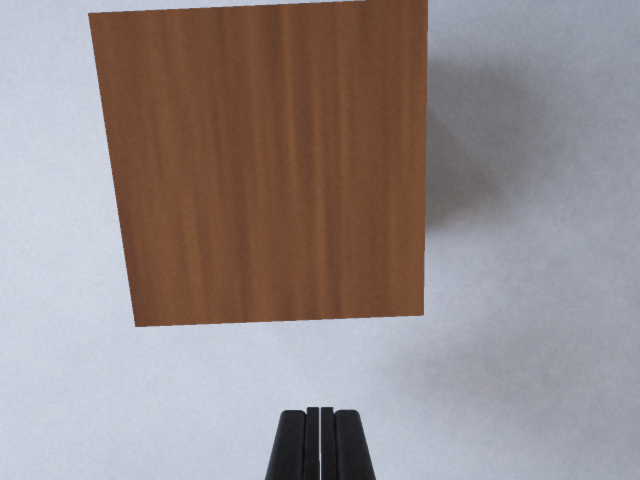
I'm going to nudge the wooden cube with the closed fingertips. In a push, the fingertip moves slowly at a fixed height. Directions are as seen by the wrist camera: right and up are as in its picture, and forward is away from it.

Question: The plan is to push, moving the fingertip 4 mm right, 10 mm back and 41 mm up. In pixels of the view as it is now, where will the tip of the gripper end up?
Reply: (343, 234)

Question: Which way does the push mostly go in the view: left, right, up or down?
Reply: up

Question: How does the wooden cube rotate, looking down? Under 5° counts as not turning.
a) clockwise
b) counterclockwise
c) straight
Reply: b
